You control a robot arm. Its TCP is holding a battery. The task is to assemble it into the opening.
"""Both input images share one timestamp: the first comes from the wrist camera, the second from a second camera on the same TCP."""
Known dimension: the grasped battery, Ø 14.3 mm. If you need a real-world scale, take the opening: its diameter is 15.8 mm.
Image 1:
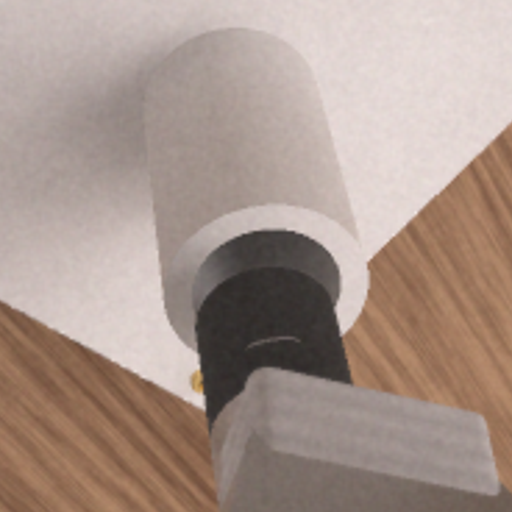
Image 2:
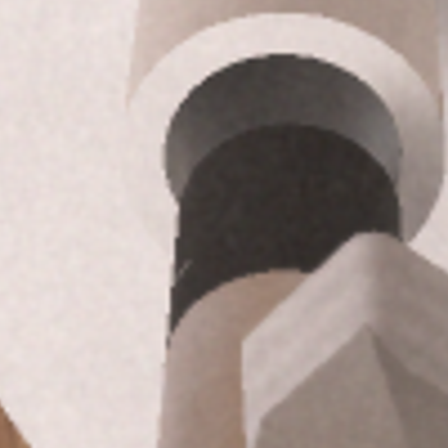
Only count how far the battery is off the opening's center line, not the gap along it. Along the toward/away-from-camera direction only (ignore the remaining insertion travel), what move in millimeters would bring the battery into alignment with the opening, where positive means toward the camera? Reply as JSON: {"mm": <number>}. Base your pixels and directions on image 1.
{"mm": -1}

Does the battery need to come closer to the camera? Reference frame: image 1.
No.

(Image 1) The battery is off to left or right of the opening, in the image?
Left

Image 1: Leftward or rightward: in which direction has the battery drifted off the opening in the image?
Leftward
